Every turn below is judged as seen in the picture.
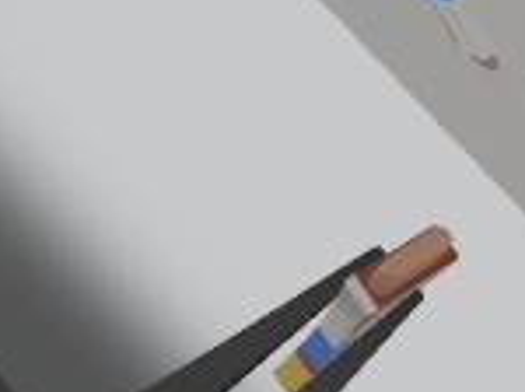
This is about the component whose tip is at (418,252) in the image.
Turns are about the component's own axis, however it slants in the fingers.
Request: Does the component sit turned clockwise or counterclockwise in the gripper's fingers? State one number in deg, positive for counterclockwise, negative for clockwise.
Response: -7.6
